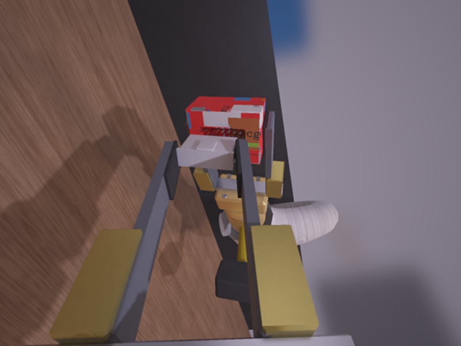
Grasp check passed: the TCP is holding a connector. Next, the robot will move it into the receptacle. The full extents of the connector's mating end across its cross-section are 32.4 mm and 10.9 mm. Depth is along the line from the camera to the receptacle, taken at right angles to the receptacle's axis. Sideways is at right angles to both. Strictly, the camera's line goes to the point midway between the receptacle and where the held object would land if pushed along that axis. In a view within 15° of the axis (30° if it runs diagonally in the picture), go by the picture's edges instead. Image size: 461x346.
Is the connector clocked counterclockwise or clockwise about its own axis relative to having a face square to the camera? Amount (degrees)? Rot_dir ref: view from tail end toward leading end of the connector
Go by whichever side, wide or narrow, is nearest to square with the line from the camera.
Counterclockwise, 26°
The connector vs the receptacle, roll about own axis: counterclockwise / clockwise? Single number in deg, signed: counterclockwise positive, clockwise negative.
-2
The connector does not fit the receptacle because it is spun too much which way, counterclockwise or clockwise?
clockwise
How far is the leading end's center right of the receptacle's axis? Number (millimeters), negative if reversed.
-2.6
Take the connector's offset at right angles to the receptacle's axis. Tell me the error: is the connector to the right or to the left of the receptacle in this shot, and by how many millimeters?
To the left, 2.6 millimeters
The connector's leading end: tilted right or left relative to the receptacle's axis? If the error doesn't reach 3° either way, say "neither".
neither
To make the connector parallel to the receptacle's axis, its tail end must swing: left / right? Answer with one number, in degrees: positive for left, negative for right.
2
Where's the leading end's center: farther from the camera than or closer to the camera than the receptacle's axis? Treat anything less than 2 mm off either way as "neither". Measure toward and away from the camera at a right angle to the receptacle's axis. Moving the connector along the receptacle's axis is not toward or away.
Farther
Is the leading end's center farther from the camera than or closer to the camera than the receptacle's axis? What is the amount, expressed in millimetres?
Farther, 3.1 mm
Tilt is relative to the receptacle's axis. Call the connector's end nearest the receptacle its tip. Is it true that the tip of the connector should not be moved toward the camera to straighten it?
No
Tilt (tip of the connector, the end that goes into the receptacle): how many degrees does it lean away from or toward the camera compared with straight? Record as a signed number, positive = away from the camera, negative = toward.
5°
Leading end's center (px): (213, 143)
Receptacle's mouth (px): (221, 135)
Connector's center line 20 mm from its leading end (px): (206, 157)
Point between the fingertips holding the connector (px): (207, 151)
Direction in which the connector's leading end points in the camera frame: [0.15, -0.52, 0.84]
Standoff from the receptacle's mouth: 8.9 mm
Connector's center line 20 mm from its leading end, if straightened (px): (204, 158)
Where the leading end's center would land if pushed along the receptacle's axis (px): (216, 137)
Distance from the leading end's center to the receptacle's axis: 4.0 mm
